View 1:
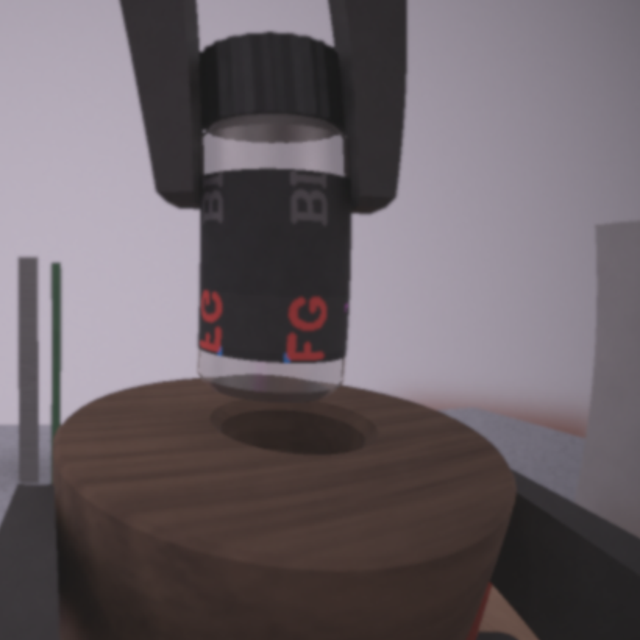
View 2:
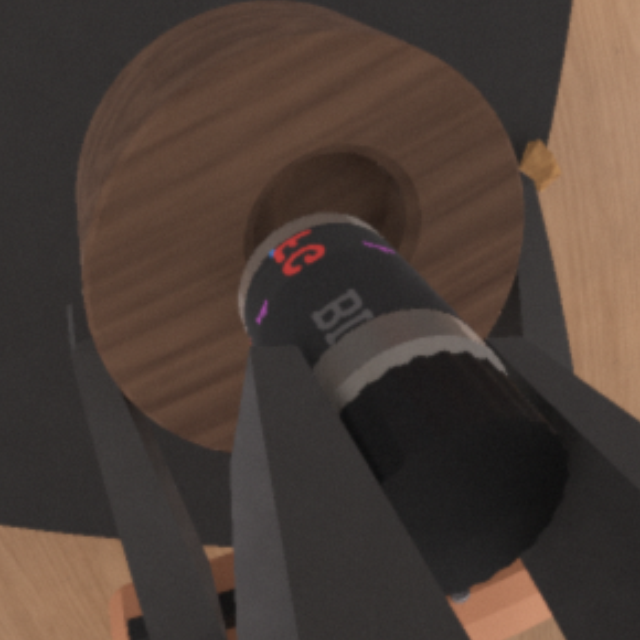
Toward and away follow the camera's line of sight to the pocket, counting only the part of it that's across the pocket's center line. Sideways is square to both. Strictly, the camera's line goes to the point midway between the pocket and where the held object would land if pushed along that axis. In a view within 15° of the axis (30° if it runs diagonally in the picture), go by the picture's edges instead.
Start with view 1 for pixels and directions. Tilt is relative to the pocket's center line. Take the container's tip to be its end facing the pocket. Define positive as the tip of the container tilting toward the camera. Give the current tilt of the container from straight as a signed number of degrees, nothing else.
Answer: 2
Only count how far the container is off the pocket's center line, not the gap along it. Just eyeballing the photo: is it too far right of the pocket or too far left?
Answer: It's too far left.
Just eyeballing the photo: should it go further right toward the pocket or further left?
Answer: It should go further right.
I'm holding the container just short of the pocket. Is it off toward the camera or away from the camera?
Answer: It's off toward the camera.
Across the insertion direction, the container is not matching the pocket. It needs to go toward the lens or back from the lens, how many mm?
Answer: Back from the lens, 5 mm.
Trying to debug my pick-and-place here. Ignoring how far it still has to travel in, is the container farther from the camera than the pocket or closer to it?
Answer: Closer
